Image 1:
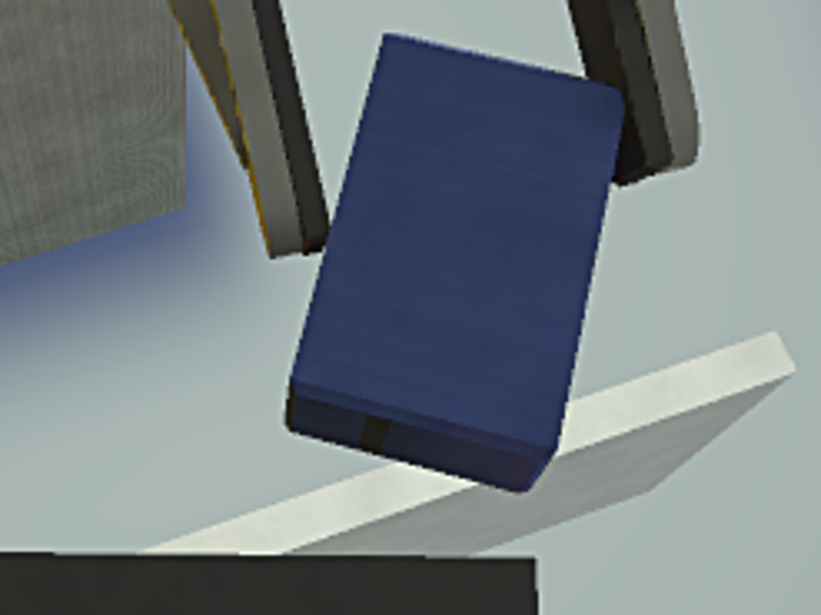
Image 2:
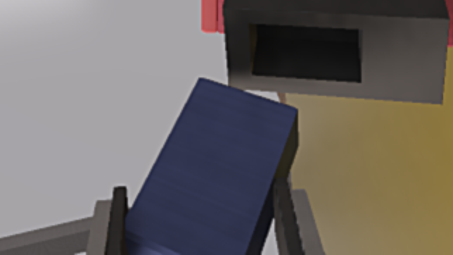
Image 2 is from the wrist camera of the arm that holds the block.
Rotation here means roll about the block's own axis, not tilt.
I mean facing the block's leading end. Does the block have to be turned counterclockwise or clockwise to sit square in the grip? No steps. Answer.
Counterclockwise
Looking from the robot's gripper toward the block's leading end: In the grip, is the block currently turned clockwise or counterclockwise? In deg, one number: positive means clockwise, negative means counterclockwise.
-5
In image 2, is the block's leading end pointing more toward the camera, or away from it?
Away
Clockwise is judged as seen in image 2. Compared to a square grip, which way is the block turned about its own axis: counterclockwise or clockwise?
Counterclockwise
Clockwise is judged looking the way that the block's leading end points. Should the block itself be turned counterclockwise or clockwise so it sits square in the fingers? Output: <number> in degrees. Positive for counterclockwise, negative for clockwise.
-5
